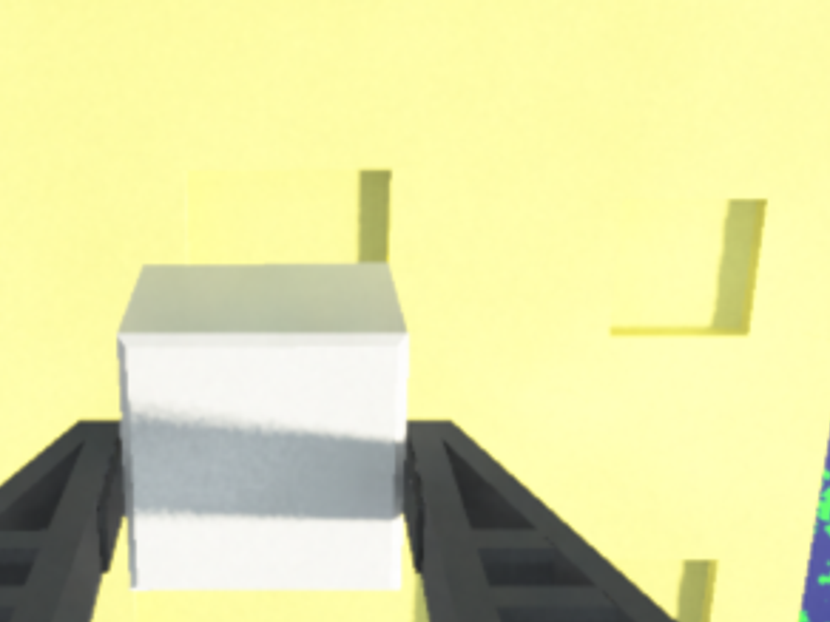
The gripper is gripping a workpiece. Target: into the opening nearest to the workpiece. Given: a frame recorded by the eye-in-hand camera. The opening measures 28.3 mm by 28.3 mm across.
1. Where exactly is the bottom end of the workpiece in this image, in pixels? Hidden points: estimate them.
(266, 375)

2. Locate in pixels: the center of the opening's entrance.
(287, 270)

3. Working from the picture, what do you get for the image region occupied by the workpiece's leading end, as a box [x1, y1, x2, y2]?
[153, 269, 379, 475]

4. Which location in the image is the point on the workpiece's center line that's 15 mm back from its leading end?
(264, 429)

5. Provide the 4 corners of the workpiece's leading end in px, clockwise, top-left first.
(153, 270), (379, 269), (374, 475), (161, 475)

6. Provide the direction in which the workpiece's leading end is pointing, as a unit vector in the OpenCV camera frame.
[0.01, -0.37, 0.93]

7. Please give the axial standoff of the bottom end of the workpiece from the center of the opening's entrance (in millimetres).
43.8

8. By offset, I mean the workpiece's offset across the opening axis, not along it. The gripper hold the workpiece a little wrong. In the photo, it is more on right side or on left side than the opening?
Left side

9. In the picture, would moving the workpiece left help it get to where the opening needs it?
No

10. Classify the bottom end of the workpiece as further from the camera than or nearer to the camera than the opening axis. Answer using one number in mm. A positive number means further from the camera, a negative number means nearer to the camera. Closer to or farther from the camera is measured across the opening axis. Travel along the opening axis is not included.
-0.5

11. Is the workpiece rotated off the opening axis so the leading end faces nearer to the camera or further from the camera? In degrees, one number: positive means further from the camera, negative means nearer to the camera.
0.1
